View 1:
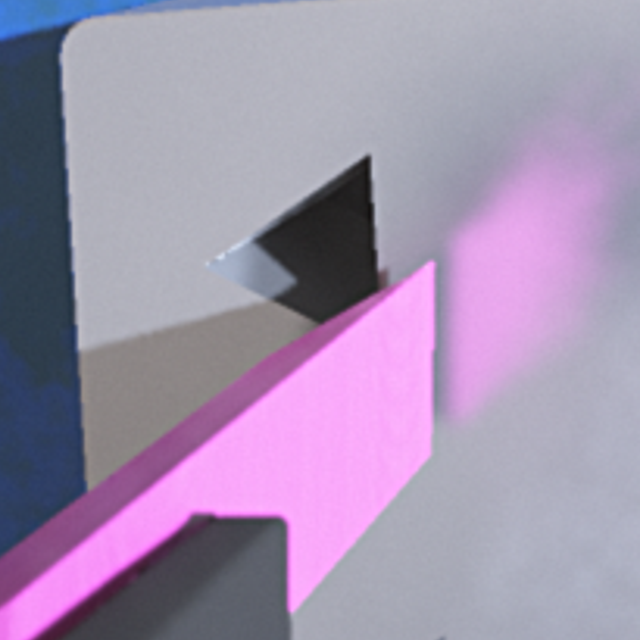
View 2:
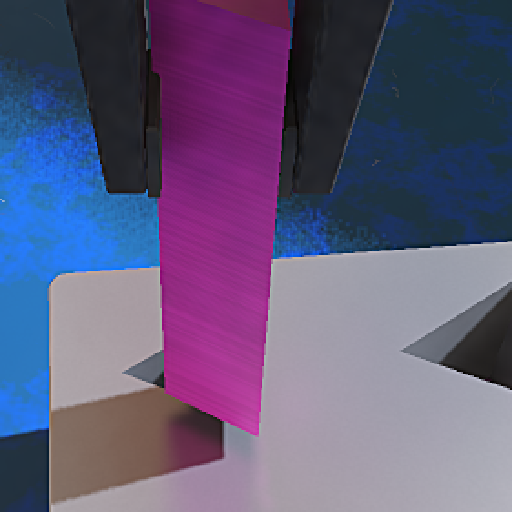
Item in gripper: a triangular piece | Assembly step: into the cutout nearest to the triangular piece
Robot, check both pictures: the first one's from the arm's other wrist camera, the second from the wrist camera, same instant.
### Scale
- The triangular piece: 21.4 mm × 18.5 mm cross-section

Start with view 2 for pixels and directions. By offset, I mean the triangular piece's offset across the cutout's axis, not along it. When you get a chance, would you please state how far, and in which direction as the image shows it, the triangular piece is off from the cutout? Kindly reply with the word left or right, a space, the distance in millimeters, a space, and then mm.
right 9 mm
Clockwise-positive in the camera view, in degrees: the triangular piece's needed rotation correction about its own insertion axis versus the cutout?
-5.1°
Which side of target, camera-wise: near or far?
Near.
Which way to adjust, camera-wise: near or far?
Far.
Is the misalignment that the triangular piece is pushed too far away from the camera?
No
